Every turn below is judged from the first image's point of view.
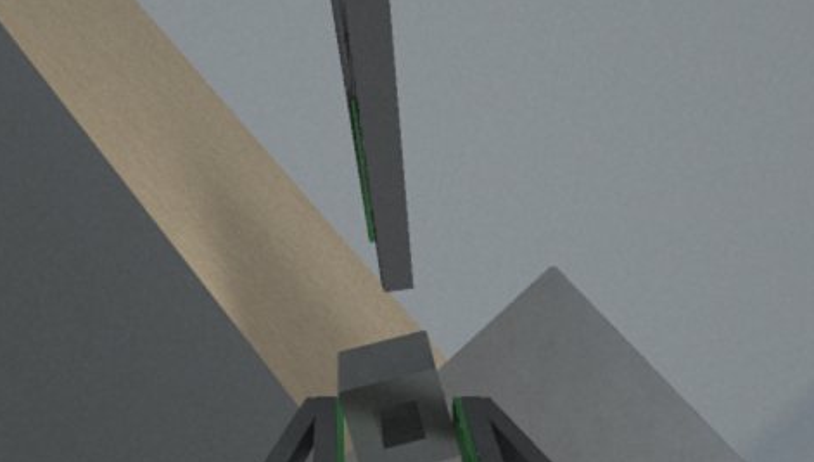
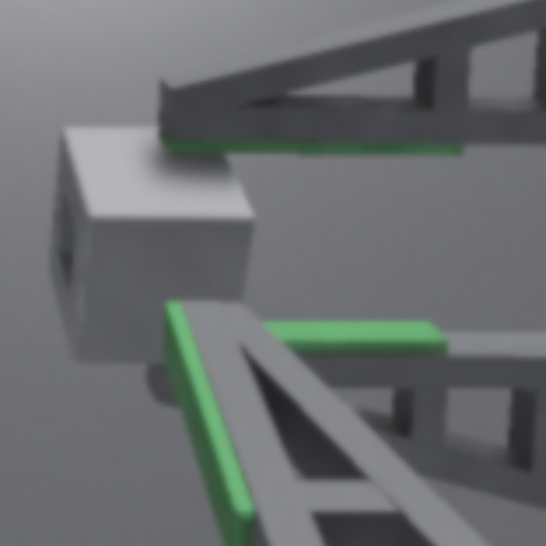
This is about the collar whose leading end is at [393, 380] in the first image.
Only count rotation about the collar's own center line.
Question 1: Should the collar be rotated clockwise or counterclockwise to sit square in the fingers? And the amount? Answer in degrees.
Clockwise, 16°
